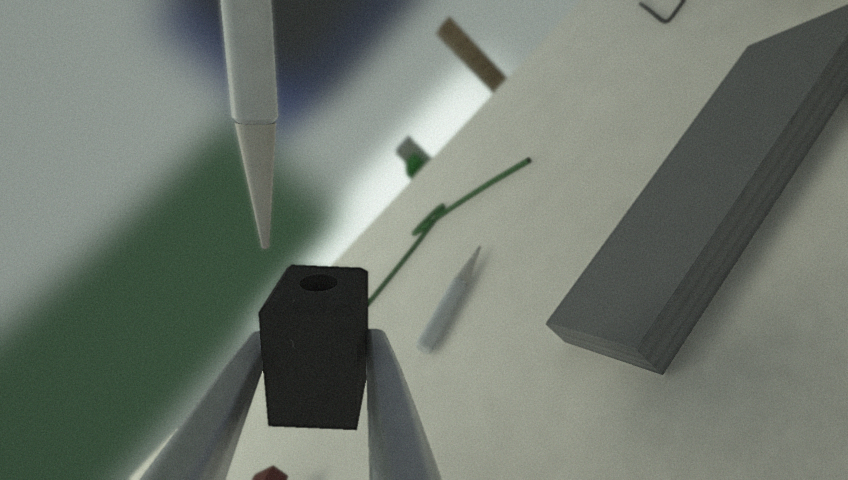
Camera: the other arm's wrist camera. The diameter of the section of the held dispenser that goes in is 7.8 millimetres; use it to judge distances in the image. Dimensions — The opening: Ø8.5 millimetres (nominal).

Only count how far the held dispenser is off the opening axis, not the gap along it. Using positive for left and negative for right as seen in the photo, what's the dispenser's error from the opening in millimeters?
+10.9 mm
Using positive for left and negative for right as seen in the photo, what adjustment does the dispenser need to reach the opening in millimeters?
-10.9 mm
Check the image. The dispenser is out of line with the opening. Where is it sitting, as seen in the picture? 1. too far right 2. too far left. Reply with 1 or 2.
2
